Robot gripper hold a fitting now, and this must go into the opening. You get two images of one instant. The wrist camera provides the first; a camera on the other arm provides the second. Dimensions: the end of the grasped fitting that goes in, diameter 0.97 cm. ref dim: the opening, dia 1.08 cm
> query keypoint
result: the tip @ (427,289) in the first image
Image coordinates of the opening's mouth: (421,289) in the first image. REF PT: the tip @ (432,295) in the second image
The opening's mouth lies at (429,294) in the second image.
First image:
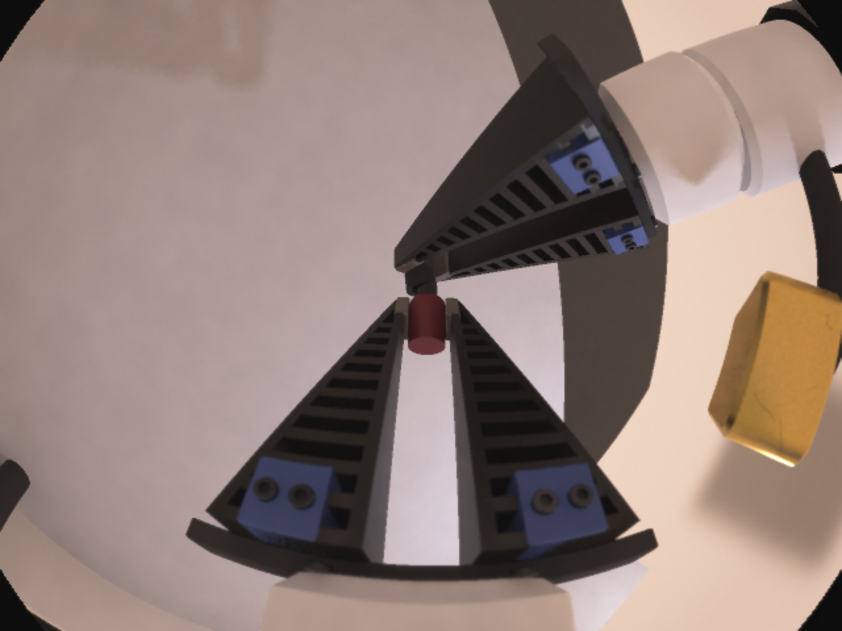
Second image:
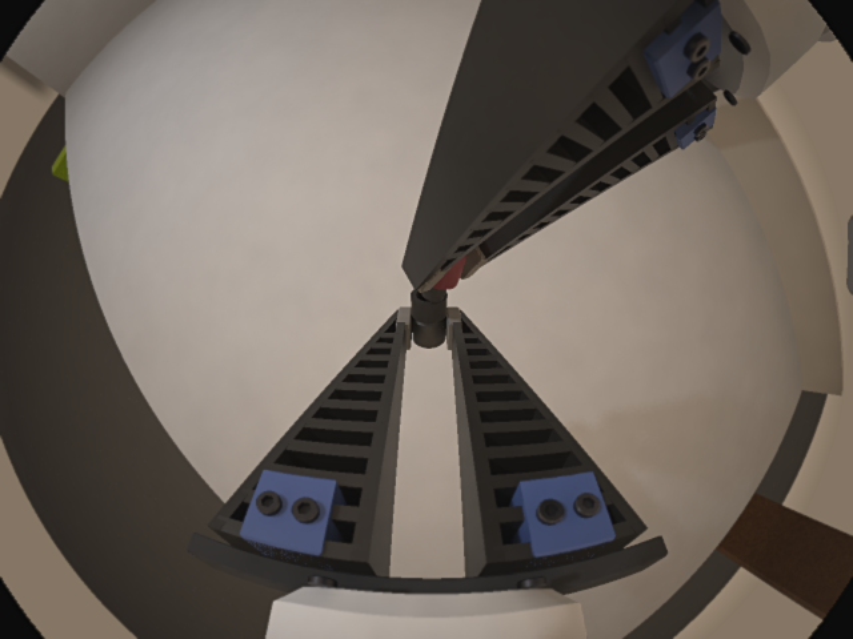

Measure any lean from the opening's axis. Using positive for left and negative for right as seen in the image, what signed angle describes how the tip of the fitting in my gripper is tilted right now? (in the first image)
-7°

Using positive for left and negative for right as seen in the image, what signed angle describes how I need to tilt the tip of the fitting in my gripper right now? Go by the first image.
7°

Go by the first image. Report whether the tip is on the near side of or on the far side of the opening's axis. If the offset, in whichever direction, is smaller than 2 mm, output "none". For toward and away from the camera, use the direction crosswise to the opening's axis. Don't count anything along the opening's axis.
near side

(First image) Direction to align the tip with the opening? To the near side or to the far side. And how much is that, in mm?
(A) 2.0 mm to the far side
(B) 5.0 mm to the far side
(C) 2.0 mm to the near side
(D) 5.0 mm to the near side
B

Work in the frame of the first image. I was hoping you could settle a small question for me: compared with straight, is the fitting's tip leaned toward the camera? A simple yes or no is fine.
No

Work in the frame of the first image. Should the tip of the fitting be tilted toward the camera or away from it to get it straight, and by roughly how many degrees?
Toward the camera, 11°
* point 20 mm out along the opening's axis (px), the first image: (426,325)
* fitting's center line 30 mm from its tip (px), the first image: (426,342)
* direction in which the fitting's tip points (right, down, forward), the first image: [0.03, -0.83, 0.56]
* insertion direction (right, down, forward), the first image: [-0.12, -0.91, 0.40]
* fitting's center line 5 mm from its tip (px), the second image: (435,285)
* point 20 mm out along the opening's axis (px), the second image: (429,252)
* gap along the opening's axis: 3.2 mm
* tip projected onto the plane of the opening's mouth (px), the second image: (432,301)
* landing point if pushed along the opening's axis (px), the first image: (426,284)
